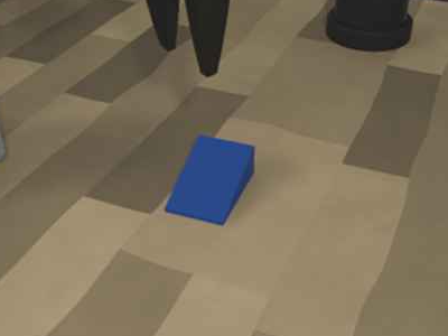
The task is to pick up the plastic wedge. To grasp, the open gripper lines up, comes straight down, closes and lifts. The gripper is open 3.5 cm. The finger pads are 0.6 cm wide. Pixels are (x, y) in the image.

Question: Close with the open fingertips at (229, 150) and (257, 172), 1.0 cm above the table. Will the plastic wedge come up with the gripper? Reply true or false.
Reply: false
